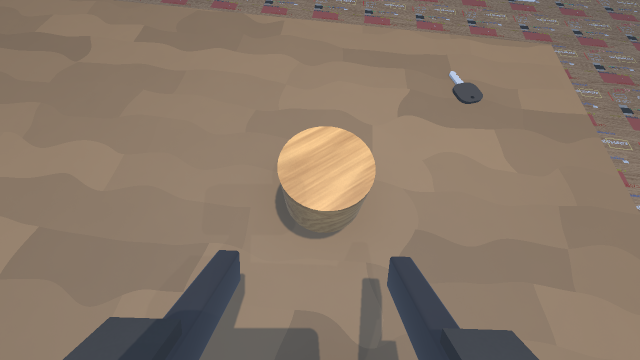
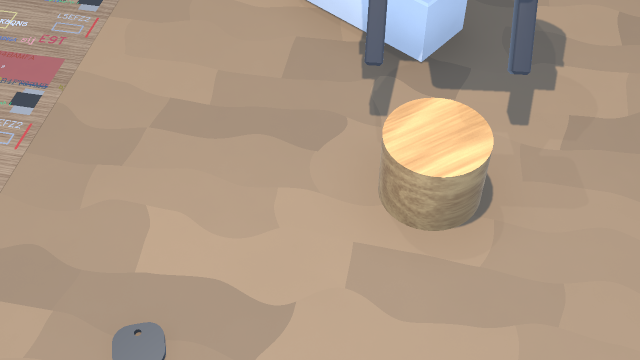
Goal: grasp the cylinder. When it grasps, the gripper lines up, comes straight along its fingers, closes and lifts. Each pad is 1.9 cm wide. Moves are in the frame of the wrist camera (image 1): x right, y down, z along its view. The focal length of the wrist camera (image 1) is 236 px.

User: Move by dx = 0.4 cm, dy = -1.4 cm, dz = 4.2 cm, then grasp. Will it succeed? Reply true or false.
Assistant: false

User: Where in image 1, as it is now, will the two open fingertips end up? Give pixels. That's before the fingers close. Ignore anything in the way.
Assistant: (266, 223) and (375, 227)

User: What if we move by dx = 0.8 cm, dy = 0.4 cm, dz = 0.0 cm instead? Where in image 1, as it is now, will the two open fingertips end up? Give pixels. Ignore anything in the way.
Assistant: (257, 272) and (403, 277)

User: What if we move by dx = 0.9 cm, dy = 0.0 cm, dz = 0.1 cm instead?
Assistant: (257, 264) and (402, 269)

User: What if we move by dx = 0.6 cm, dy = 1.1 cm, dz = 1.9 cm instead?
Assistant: (260, 271) and (387, 275)

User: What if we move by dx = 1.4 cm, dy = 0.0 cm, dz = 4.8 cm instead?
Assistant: (281, 241) and (387, 245)

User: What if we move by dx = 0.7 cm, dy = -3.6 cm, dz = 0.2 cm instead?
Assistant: (254, 197) and (398, 202)

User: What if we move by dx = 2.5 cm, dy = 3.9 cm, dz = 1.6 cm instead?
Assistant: (291, 320) and (420, 324)

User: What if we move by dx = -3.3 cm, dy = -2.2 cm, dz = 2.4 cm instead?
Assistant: (201, 217) and (324, 221)
